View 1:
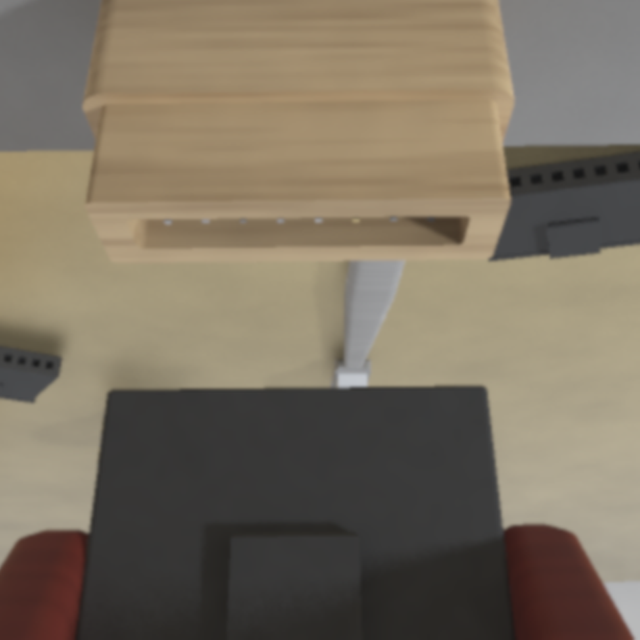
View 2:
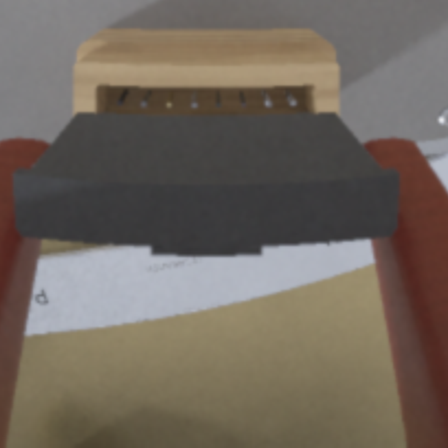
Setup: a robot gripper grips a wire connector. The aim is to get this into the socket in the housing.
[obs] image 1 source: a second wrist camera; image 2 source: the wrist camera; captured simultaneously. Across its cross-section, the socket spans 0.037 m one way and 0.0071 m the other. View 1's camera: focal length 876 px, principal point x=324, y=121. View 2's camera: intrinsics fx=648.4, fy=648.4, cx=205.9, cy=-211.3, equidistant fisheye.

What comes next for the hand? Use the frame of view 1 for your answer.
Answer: It's lined up and straight, so guide it straight in.
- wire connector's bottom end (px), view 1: x=298, y=396
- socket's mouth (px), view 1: x=299, y=232
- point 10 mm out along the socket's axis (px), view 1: x=298, y=319
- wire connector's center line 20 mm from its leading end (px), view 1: x=296, y=630
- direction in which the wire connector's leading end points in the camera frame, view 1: [-0.01, -0.83, 0.56]
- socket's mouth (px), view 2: x=206, y=107
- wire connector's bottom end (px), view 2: x=206, y=137
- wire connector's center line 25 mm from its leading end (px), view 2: x=206, y=202
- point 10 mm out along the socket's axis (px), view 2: x=206, y=122
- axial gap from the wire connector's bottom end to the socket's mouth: 18 mm
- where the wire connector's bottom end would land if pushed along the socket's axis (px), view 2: x=206, y=107
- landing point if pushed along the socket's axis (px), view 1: x=299, y=232
